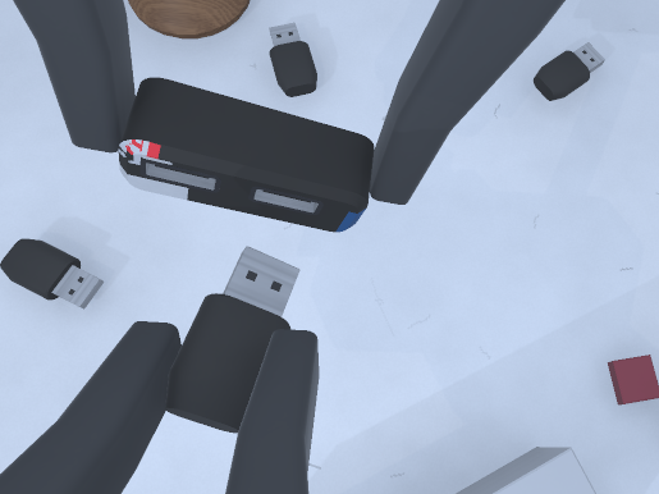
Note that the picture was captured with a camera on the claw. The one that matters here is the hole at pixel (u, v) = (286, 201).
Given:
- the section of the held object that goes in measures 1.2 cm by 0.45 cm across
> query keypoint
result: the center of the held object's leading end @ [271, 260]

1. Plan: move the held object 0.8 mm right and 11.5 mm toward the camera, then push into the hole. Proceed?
Not yet. Swing the held object's tail end 11° right, pivoting on its tip. Roll it 6° counterclockwise, as seen from its tail end. Then make that move, and push it straight in.
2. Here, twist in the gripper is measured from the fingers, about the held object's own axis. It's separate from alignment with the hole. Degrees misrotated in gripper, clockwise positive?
+27°
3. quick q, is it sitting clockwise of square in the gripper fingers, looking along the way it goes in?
yes
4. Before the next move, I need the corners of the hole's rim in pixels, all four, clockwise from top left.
[256, 188], [319, 203], [313, 213], [253, 199]
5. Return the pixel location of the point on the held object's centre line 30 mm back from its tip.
[211, 399]
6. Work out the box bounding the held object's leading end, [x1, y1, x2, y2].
[241, 245, 300, 275]
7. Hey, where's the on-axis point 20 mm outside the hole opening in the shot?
[269, 295]
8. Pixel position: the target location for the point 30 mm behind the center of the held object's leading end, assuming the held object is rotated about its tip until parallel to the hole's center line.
[244, 406]
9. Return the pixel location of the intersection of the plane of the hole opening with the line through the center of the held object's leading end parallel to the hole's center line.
[277, 224]
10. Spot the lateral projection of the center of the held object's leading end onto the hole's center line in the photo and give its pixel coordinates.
[279, 239]
